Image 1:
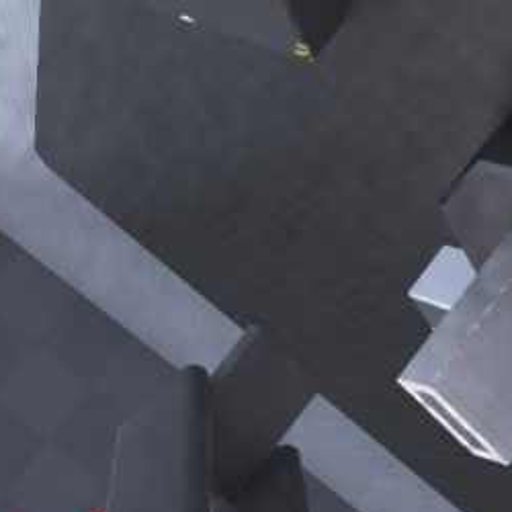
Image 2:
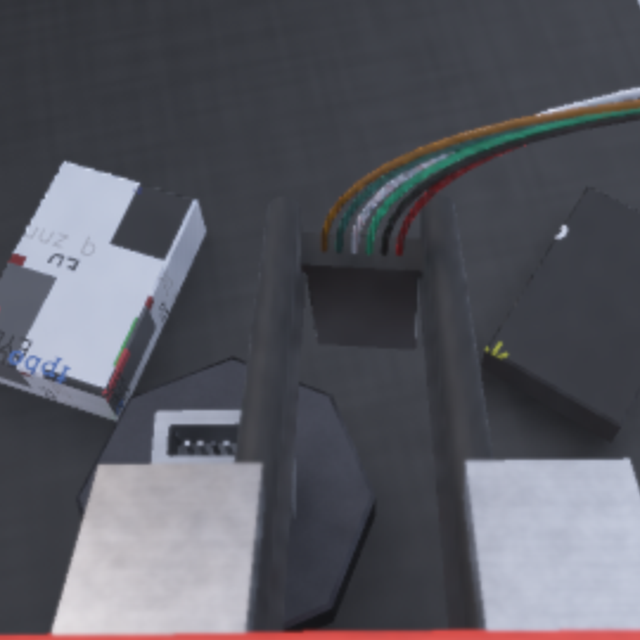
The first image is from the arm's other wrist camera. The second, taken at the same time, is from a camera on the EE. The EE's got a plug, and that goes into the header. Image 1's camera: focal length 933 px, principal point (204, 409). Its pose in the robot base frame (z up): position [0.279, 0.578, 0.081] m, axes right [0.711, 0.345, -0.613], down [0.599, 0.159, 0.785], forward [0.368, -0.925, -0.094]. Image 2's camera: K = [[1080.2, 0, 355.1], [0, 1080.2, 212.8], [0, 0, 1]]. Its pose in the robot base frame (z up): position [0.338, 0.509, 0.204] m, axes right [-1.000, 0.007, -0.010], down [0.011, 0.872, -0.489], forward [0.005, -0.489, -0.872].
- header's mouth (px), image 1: (452, 422)
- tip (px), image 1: (288, 353)
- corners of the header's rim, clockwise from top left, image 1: (411, 389), (430, 393), (493, 454), (473, 448)
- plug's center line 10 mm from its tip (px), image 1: (249, 403)
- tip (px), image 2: (367, 334)
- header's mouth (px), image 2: (218, 440)
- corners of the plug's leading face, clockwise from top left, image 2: (319, 318), (417, 324), (415, 351), (316, 345)
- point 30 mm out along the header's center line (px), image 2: (190, 367)
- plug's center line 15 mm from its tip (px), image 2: (363, 286)
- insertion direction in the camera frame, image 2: [0.01, 0.49, 0.87]
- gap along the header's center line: 6.4 mm
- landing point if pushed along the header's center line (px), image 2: (367, 350)
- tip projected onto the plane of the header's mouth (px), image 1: (312, 322)

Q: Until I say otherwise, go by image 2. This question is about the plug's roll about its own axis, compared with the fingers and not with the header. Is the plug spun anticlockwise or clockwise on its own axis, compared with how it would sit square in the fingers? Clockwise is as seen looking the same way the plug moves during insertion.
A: clockwise

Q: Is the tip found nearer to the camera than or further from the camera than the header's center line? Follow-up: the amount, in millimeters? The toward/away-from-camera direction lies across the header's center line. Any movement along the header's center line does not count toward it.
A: 9.8 mm further

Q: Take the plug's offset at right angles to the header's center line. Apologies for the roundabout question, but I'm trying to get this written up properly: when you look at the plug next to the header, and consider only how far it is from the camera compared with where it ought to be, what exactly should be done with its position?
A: Move it closer to the camera

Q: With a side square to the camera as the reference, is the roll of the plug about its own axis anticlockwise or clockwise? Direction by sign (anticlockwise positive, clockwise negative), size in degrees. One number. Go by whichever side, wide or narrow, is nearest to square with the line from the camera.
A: -8

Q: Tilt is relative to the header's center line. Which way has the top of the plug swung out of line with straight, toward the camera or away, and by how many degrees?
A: Away from the camera, 4°

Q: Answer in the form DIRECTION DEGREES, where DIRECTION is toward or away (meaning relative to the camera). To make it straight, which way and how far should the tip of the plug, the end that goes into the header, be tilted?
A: away 4

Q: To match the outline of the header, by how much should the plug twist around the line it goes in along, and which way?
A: Anticlockwise, 5°.

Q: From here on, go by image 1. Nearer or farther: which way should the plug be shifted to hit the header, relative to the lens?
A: Nearer
